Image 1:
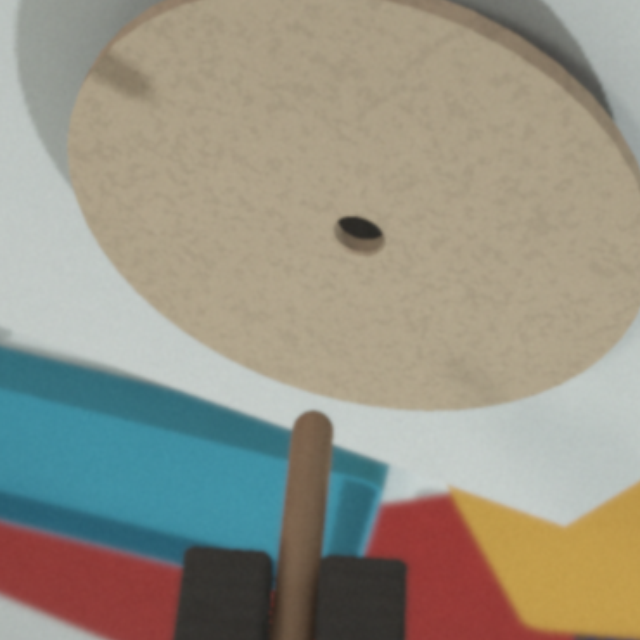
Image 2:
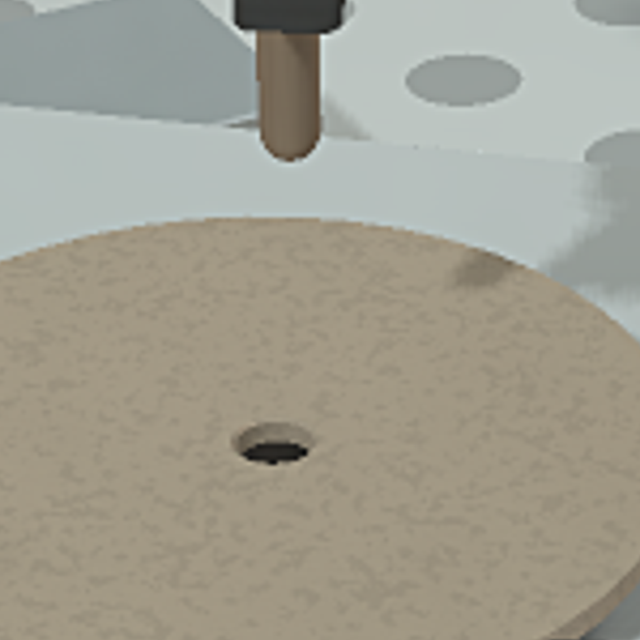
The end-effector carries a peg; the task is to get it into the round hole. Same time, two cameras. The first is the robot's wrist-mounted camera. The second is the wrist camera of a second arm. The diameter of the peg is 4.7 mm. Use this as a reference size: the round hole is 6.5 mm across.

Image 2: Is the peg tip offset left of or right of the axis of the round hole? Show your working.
Tip at (291, 155), round hole at (274, 439)
Gap along the axis ≈ 26.8 mm
Pushed straight in, it lands at (301, 446)
Its miss has a component of 26.3 px right
Scale that way ≈ 12.19 px/mm
Offset = 26.3 / 12.19 = 2.2 mm
Answer: Right

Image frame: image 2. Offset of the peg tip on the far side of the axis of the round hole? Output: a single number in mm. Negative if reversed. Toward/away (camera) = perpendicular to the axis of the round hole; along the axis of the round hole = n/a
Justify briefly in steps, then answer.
Image 2: tip at (291, 155), round hole at (274, 439)
Image 1: tip at (314, 413), round hole at (357, 236)
Let g be the gap along the axis, d the offset away from image 2's camera, and s the offset to the right in image 2
s ≈ 2.2 mm
In image 2 it looks 21.7 mm out along the axis: 0.83 g + 0.55 d = 21.7
In image 1 it looks 0.7 mm across the axis (right is positive): -0.98 d - 0.19 s = 0.7
Solving: g = 26.9 mm, d = -1.1 mm
Answer: -1.1

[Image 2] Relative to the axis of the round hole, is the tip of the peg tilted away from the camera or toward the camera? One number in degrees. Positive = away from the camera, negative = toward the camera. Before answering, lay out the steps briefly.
Tip at (291, 155)
10 mm back along its center line: (287, 44)
If it were straight, that would be at (287, 34)
The difference has a component of 8.8 px toward the camera
At about 5.9 px/mm, that's 8.8 / 5.9 = 1.5 mm
Its rear end leans asin(1.5 / 10) = 9° that way, so its tip points away from the camera
Answer: +9
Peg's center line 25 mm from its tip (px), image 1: (292, 626)
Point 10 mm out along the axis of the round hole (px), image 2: (270, 336)
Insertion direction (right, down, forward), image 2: [0.08, 0.80, 0.59]
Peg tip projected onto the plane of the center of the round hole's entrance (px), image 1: (366, 226)

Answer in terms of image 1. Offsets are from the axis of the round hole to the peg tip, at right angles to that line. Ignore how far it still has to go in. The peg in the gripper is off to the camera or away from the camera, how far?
To the camera, 2.3 mm.

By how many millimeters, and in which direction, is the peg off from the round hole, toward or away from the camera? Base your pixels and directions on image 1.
2.3 mm toward the camera
